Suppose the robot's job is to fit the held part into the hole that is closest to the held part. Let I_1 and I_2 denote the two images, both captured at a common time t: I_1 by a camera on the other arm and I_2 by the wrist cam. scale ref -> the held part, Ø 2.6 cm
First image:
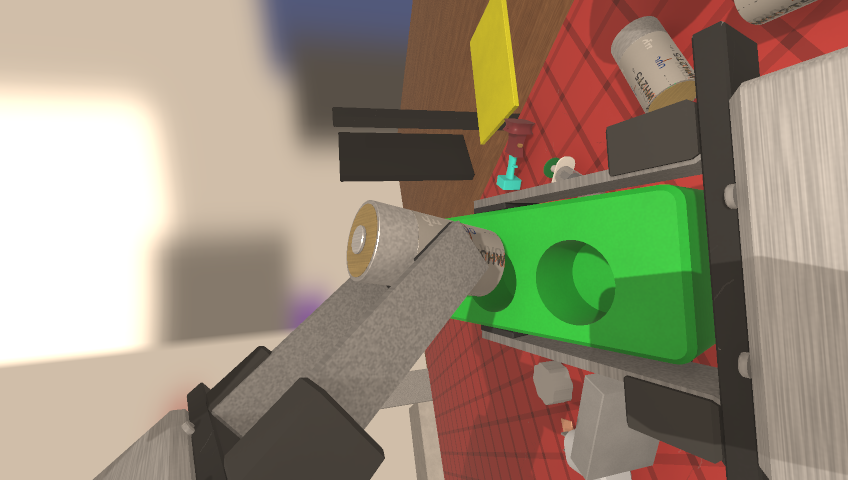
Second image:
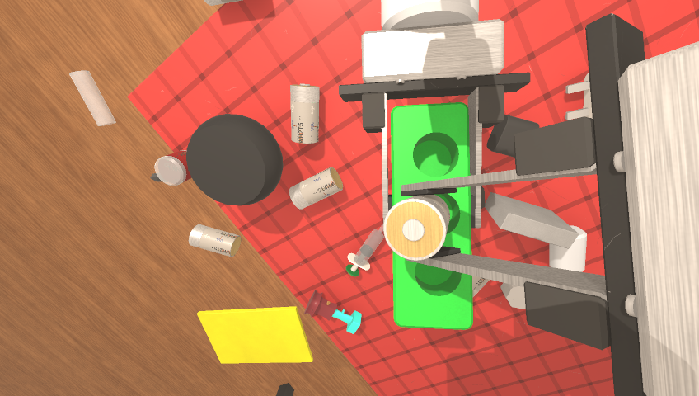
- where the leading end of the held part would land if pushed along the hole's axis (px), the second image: [425, 215]
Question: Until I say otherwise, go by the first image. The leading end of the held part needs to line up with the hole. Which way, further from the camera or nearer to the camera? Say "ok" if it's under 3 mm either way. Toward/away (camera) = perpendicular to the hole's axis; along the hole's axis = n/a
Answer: ok
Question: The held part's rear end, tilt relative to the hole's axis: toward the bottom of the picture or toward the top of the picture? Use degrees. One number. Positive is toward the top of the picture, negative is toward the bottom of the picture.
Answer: 13
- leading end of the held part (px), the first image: [481, 262]
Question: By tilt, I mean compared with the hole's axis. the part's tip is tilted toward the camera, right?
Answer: yes
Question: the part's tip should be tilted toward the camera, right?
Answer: no
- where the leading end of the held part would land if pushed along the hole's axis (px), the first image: [486, 262]
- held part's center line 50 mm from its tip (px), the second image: [413, 229]
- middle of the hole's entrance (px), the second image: [436, 213]
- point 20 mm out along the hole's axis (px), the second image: [442, 215]
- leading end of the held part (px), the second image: [426, 215]
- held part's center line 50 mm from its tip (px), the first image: [360, 240]
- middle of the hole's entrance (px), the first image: [489, 278]
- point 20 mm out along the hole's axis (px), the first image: [450, 283]
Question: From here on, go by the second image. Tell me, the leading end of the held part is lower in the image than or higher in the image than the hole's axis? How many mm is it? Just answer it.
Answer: lower, 1.0 mm
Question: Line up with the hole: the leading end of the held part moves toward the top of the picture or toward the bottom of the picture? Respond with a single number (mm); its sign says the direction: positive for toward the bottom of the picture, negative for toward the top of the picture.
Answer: -1.0
